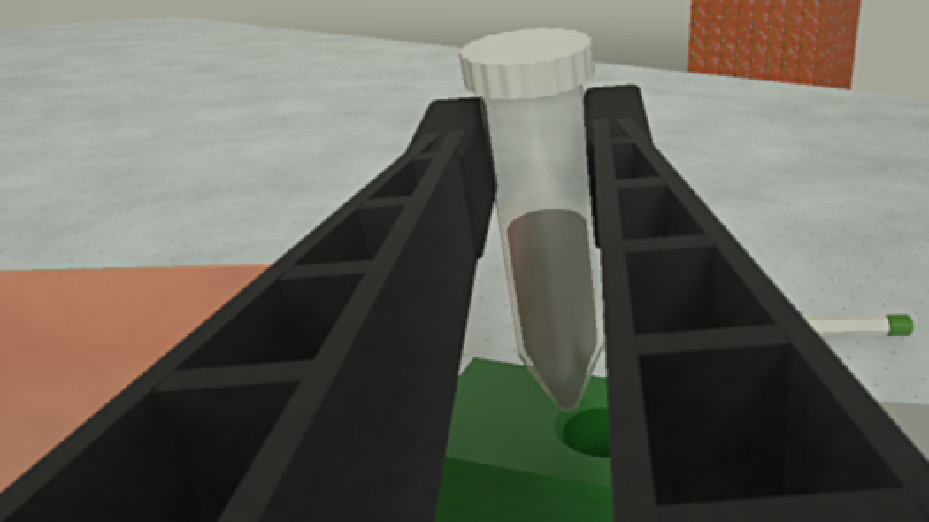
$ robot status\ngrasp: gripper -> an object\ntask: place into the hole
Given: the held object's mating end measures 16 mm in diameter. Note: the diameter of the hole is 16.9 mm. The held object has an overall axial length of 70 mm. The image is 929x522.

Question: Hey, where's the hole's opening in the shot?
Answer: [605, 424]
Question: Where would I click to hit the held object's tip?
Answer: [568, 404]
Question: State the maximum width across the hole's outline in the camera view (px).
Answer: 85 px
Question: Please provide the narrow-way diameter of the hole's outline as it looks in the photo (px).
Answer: 51 px
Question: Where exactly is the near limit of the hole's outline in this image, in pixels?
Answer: [606, 451]
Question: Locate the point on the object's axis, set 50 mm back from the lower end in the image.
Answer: [540, 166]
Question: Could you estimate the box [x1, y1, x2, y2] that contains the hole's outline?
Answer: [562, 400, 647, 451]
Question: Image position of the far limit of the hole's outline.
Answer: [604, 400]
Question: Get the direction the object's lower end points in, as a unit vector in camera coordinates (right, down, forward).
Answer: [0.07, 0.90, 0.44]
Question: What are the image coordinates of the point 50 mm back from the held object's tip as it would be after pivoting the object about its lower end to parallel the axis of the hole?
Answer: [568, 151]
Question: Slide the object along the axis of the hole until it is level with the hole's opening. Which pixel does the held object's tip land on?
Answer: [567, 434]
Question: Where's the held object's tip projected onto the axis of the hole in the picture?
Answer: [605, 395]
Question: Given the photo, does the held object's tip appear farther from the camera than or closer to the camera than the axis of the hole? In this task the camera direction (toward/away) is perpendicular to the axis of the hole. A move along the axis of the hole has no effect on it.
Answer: closer
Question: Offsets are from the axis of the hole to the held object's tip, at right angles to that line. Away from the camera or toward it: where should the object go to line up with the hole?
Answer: Away from it
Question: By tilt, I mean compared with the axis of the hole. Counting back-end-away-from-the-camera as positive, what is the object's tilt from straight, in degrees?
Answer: -8 degrees
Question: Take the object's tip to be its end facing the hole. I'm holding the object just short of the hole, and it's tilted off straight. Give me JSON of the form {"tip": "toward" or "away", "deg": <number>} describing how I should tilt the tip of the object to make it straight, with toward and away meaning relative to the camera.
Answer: {"tip": "toward", "deg": 8}
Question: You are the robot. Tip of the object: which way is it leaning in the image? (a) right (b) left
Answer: a
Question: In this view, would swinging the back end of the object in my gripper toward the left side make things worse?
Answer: Yes
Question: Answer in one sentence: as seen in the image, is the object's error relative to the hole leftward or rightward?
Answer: Its error is leftward.
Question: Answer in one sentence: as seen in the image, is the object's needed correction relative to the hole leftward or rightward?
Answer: Its needed correction is rightward.
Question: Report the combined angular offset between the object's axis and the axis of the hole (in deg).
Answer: 10°
